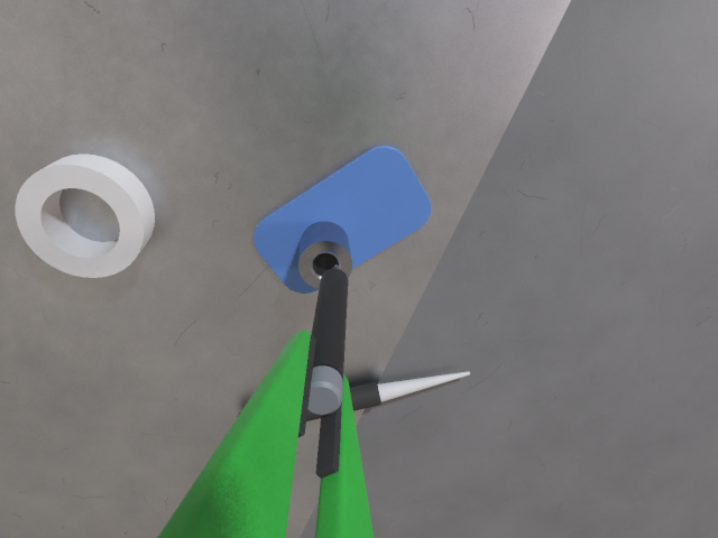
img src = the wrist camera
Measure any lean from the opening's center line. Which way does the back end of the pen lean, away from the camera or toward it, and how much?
Toward the camera, 3.4 degrees.
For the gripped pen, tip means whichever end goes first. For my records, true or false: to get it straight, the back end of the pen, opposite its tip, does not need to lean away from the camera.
False
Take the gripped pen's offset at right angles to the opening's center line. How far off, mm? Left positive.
-4.3 mm
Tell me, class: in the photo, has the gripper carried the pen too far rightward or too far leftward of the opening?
It has carried it too far rightward.
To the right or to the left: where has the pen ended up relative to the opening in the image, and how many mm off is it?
To the right, 4.3 mm
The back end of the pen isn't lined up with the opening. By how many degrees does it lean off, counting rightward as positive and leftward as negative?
-4.4°
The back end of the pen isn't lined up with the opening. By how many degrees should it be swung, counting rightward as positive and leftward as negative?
+4.4°
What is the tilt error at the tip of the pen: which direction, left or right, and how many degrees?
Right, 4.4°
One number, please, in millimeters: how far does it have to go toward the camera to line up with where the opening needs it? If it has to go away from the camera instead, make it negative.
-2.6 mm
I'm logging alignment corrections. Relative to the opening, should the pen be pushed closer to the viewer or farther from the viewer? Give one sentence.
It should be pushed farther from the viewer.
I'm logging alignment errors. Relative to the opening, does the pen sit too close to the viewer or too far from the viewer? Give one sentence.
It sits too close to the viewer.
